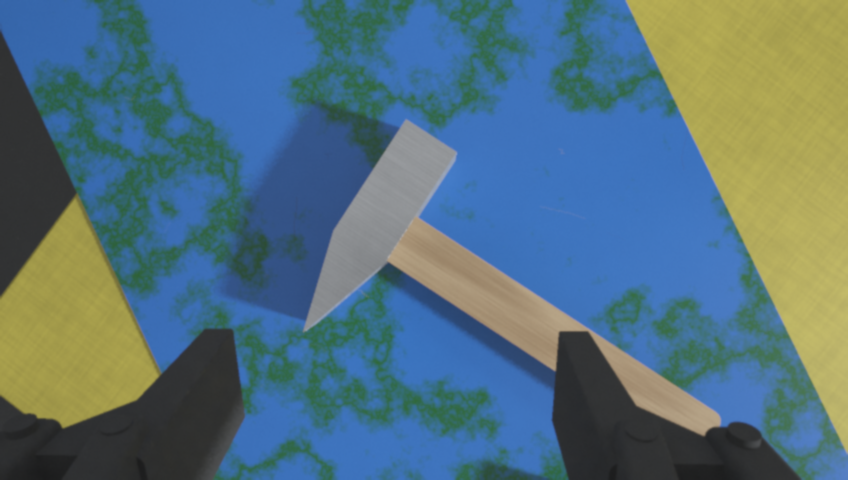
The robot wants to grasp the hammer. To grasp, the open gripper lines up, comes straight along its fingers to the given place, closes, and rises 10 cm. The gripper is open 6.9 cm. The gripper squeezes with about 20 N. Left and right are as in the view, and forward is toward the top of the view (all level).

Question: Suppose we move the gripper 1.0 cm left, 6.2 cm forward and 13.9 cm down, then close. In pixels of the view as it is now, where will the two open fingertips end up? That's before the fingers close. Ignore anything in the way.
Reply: (323, 172) and (472, 171)

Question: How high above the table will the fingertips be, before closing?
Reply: 0.9 cm

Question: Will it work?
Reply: Yes.
